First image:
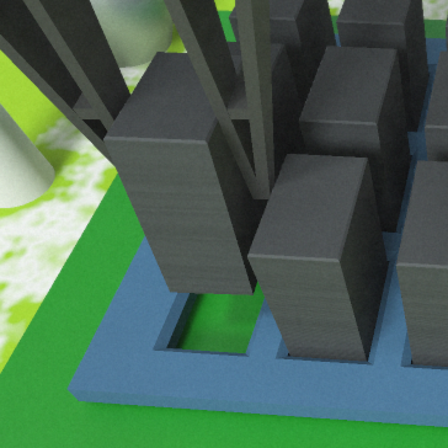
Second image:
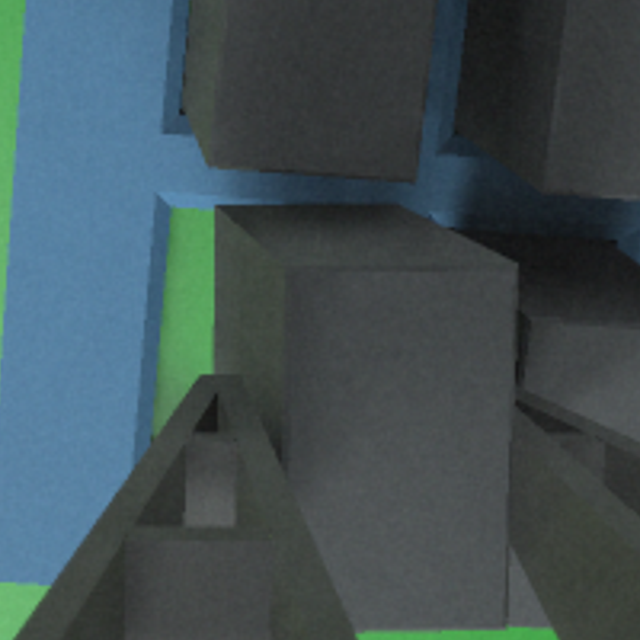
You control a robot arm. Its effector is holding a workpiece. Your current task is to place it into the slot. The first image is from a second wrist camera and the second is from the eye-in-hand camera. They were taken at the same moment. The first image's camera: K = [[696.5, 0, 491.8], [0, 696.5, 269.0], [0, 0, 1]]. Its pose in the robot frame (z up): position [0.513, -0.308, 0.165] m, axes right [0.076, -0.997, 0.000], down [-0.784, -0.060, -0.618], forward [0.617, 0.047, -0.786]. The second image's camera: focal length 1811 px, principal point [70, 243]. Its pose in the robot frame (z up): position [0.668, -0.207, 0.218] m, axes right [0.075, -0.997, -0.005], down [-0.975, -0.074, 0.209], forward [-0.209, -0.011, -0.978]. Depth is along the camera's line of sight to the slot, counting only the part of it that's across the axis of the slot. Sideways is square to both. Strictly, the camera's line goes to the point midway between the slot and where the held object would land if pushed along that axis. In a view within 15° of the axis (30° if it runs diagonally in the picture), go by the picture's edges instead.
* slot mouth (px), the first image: [223, 294]
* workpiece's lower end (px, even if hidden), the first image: [229, 247]
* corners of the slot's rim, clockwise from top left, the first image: [205, 245], [277, 249], [243, 349], [163, 343]
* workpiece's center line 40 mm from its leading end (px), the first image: [185, 112]
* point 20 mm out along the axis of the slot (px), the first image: [197, 244]
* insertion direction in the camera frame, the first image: [0.00, 0.62, 0.79]
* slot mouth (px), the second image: [248, 353]
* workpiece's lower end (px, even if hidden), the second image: [302, 347]
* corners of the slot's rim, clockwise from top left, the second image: [172, 210], [351, 223], [321, 492], [148, 479]
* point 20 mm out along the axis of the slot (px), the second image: [265, 405]
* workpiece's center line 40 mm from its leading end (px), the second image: [386, 438]
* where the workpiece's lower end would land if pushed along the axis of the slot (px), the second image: [288, 316]
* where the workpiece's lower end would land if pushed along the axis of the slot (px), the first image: [244, 280]
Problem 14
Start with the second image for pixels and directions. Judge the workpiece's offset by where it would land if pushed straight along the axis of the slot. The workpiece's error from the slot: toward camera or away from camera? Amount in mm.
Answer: Toward camera, 2.4 mm.
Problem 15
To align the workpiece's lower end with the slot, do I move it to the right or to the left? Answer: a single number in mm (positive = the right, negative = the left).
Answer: -5.8
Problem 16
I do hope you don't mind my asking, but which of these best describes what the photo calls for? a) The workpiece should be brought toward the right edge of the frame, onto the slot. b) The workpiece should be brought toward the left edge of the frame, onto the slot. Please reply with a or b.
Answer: b
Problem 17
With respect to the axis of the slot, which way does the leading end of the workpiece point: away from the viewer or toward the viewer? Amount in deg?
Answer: away, 3°
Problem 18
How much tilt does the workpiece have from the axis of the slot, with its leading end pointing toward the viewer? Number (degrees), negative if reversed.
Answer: -3
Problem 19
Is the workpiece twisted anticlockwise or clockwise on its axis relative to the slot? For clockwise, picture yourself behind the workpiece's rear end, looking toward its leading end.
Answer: anticlockwise
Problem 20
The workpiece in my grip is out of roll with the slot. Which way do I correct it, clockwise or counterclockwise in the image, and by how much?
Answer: Clockwise, by 4°.
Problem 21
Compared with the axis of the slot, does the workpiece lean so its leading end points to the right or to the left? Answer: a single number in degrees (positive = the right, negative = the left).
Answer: -5
